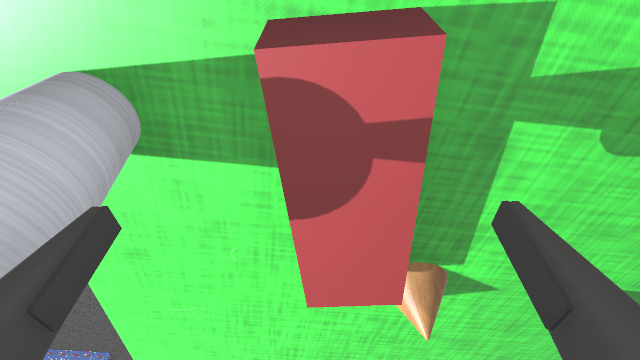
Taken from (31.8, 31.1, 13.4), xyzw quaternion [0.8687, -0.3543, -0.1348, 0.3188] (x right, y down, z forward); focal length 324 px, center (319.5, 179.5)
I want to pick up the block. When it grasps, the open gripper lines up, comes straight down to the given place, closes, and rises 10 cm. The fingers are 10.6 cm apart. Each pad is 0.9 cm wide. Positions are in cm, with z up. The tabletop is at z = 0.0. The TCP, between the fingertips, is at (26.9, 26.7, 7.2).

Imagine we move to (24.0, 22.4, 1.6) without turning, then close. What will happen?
It's held firmly, and lifts cleanly.
